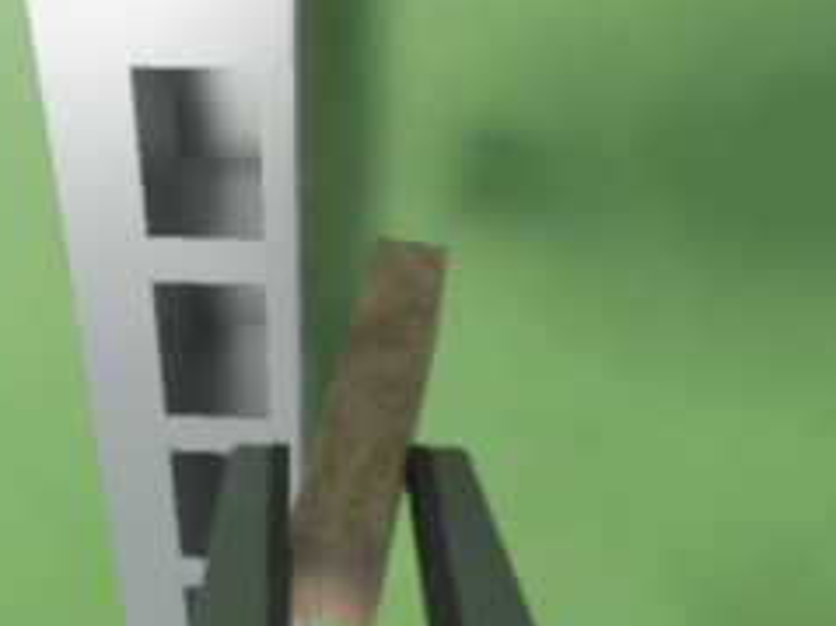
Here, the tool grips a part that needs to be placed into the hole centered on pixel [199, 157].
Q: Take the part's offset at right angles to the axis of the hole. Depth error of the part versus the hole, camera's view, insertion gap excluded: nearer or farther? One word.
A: farther

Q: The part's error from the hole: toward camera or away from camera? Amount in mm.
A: Away from camera, 14.4 mm.

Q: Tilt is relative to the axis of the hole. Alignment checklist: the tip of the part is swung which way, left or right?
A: right

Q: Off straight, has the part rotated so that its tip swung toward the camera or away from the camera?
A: Toward the camera

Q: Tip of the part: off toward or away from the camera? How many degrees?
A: Toward, 12°

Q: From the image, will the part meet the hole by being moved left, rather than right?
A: Yes

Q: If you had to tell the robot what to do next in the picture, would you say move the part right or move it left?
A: I'd say move it left.

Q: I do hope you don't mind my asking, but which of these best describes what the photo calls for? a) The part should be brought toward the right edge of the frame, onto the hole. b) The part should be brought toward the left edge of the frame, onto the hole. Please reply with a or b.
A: b
